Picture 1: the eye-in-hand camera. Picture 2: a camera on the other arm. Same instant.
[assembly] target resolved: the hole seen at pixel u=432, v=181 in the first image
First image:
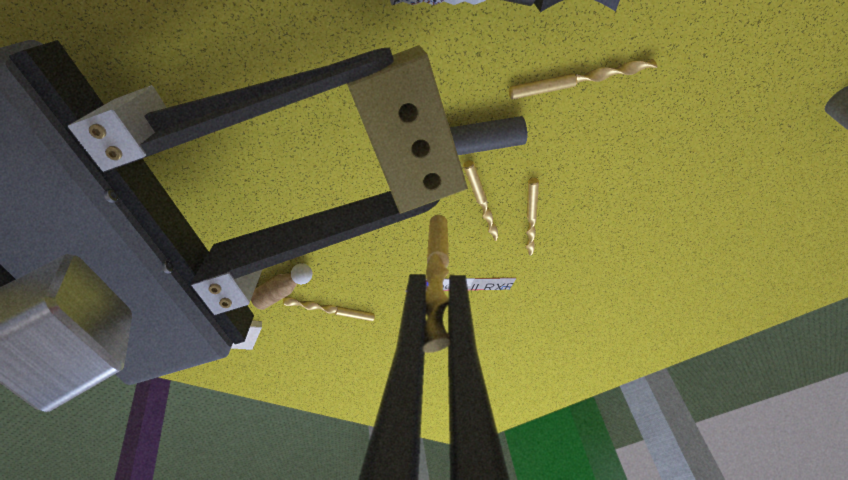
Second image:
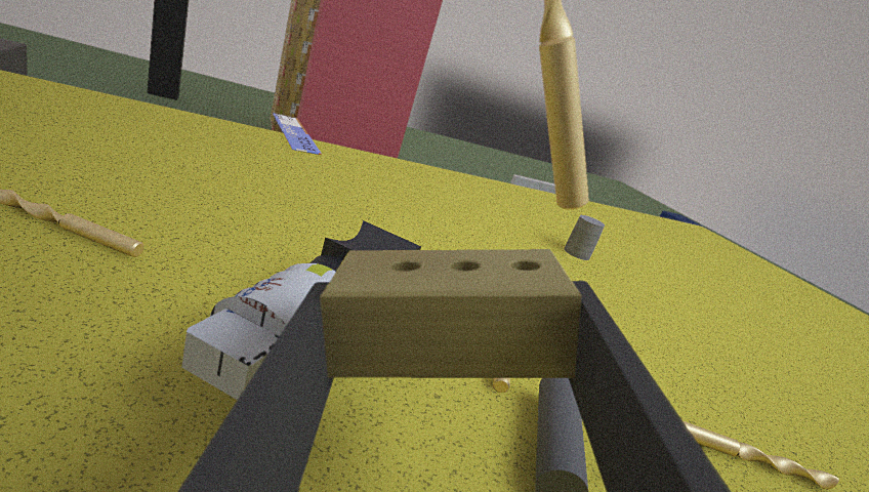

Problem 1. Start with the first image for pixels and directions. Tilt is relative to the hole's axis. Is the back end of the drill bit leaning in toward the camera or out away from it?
toward

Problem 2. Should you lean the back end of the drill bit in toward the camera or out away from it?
away

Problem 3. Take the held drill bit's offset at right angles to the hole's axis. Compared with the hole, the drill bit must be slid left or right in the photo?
Right

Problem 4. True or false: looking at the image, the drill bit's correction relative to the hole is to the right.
True

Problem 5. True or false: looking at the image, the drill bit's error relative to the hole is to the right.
False

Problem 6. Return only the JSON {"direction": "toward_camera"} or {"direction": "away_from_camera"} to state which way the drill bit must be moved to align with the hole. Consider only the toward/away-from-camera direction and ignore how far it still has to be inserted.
{"direction": "toward_camera"}

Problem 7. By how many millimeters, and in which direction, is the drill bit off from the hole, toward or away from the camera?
9.0 mm away from the camera

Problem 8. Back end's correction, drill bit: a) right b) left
a
